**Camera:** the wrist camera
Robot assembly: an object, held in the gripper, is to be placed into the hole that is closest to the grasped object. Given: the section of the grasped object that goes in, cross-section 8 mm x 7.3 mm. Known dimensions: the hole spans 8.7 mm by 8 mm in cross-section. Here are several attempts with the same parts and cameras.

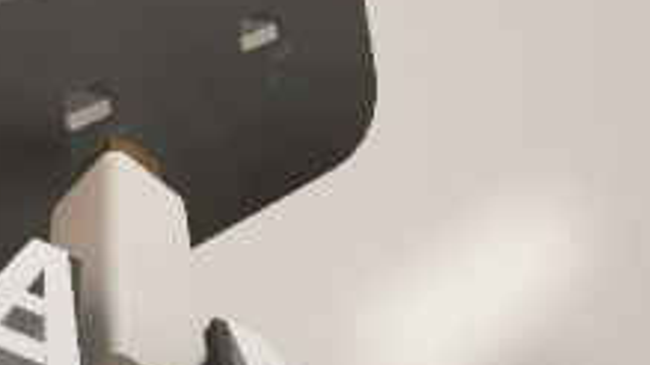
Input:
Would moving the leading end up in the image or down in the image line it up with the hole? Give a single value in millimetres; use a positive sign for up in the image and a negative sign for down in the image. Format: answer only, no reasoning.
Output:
5.1
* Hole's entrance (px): [93, 115]
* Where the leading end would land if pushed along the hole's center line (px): [87, 155]
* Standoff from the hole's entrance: 7.6 mm

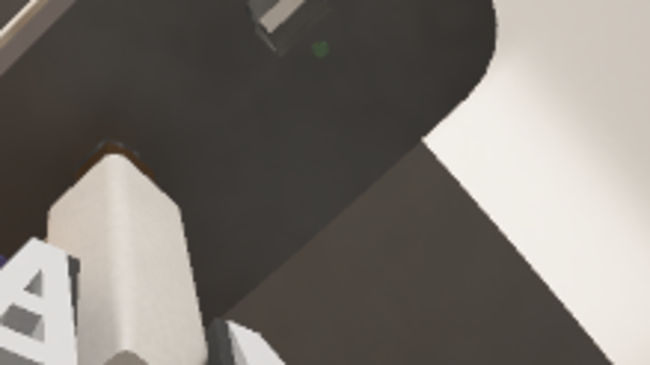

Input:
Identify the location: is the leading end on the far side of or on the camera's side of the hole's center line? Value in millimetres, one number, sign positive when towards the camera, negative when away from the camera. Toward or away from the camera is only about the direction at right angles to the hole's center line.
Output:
0.0

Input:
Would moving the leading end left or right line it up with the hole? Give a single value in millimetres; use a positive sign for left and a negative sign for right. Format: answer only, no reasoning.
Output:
0.0
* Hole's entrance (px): [111, 173]
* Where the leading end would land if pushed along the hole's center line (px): [111, 173]
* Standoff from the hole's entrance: 0.2 mm

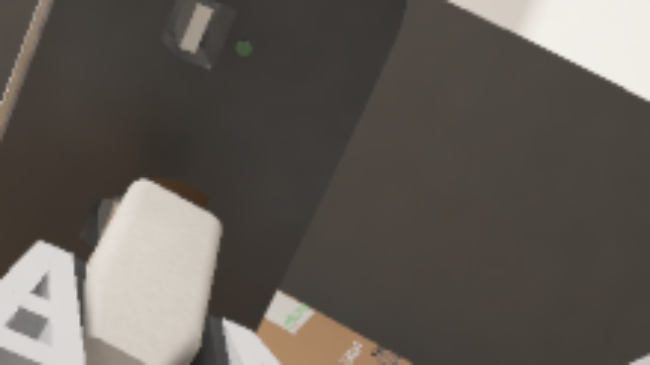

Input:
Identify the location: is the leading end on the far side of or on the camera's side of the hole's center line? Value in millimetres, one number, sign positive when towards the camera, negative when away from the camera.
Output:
5.9

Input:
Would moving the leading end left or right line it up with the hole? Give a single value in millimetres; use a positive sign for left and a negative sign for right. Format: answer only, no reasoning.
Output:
7.7
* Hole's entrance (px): [114, 226]
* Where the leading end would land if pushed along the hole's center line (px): [164, 181]
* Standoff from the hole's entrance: 9.5 mm

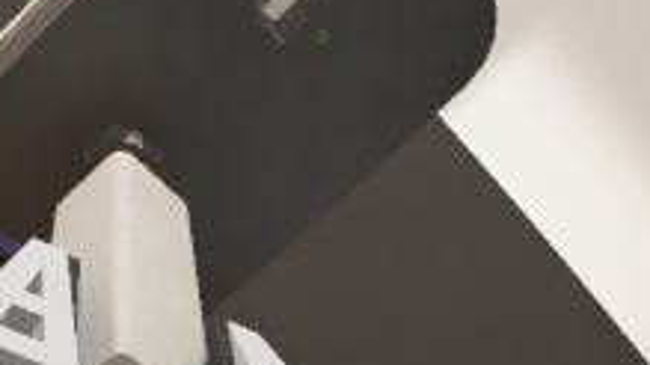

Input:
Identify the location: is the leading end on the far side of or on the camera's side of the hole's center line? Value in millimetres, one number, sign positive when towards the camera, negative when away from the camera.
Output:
0.2

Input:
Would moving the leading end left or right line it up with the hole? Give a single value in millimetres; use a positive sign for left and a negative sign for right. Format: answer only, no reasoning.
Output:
0.3
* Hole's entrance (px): [119, 158]
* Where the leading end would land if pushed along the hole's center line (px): [121, 157]
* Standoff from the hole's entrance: 4.3 mm

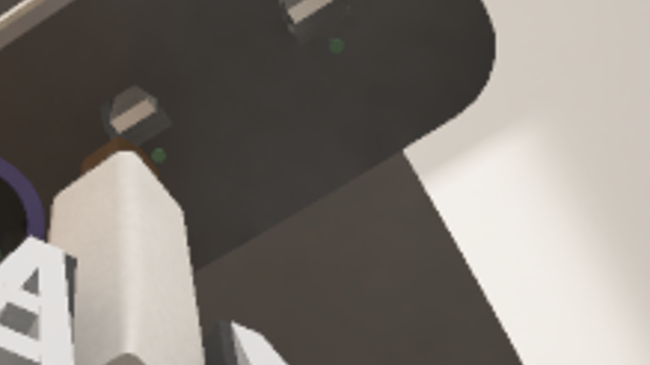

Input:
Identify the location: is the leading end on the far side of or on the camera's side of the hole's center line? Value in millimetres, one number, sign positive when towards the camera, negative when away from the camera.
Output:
-0.6

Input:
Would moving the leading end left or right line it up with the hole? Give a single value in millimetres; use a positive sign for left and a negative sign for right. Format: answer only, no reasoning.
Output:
-1.2
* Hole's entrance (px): [132, 118]
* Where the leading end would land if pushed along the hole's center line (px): [123, 120]
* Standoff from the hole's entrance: 18.0 mm

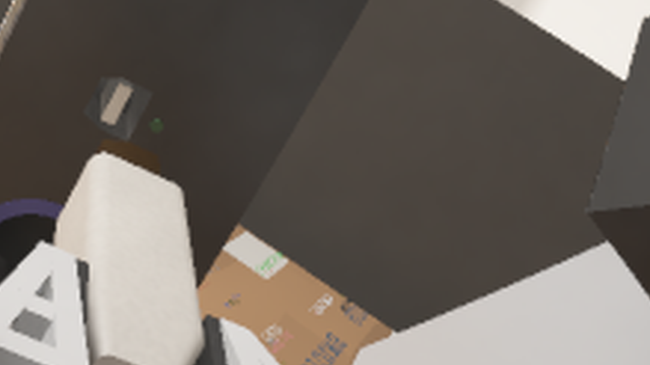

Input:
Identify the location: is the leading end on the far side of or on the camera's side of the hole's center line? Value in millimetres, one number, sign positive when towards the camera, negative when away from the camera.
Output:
0.2

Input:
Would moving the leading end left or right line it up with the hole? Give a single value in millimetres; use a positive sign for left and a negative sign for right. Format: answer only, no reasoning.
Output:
0.2
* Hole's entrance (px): [116, 106]
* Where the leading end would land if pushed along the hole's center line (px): [117, 105]
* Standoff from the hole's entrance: 24.2 mm

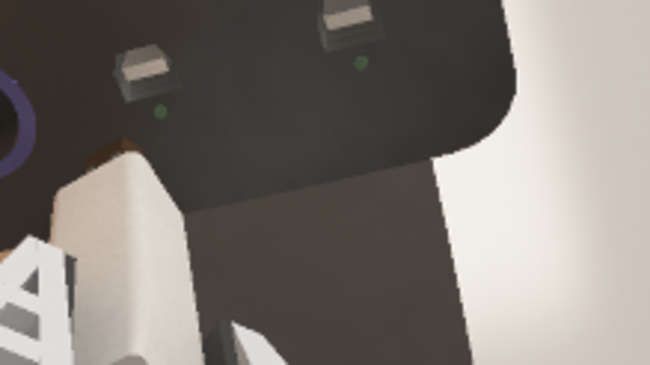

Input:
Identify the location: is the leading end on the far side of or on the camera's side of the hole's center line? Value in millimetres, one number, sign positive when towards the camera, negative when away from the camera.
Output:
-1.9

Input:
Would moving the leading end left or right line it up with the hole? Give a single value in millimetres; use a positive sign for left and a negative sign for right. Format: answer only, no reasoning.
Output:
-0.5
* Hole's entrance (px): [144, 72]
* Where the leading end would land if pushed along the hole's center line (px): [138, 82]
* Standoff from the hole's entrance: 21.3 mm

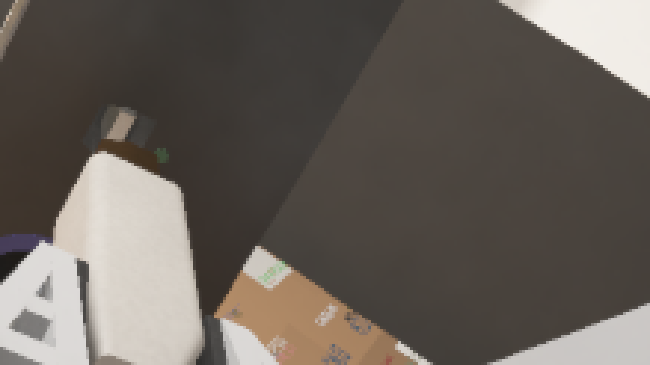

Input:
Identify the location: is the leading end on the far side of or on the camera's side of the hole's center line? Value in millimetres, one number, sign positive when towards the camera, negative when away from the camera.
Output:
0.0

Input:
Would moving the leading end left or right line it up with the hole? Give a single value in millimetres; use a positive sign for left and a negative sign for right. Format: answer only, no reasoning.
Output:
0.0
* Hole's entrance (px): [117, 135]
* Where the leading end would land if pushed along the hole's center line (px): [117, 135]
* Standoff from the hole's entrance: 11.5 mm
